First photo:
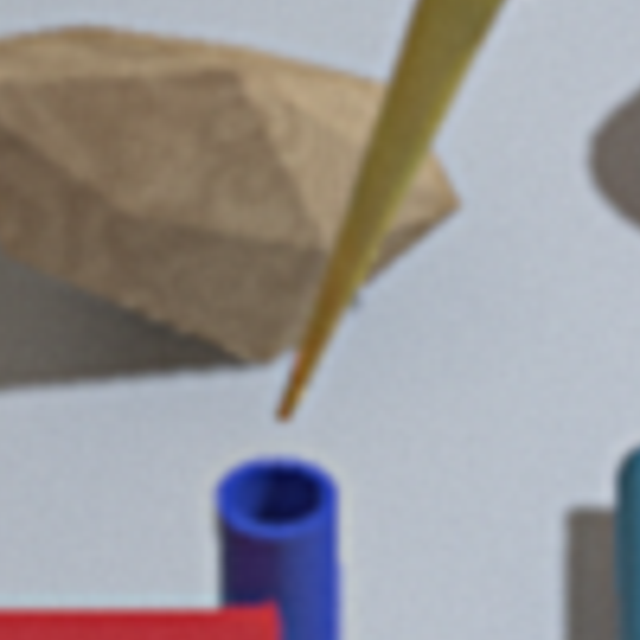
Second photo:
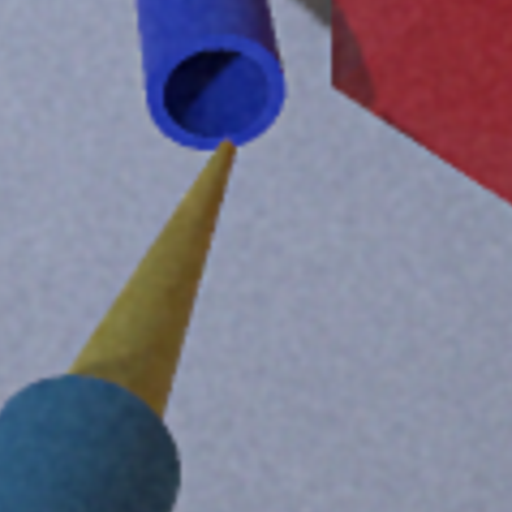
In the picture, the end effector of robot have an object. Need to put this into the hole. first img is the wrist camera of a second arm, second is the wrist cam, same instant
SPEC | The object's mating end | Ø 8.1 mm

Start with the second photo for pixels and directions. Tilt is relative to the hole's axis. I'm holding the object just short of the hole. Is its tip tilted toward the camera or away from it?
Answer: Away from the camera.

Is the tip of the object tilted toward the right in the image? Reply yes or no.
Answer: yes

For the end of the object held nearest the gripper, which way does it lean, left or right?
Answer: left

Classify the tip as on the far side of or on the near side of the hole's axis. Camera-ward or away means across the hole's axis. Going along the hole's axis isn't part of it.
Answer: near side

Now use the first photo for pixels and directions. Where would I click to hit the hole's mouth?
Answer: (277, 495)

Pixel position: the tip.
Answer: (282, 418)

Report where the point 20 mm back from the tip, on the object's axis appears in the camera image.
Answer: (349, 260)

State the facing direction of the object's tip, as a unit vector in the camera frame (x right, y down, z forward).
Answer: [-0.27, 0.78, 0.56]

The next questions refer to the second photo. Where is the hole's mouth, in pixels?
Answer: (215, 93)

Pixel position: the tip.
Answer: (227, 149)

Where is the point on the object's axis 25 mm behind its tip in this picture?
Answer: (173, 267)

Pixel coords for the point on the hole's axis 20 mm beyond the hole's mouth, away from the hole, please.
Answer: (236, 224)

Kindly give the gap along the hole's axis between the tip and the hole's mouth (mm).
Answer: 10.6

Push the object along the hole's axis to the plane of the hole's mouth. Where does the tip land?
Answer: (216, 82)

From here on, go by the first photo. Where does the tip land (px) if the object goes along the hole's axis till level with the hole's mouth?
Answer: (284, 501)

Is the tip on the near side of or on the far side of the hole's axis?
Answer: near side

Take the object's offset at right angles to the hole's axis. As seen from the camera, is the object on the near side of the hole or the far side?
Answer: near
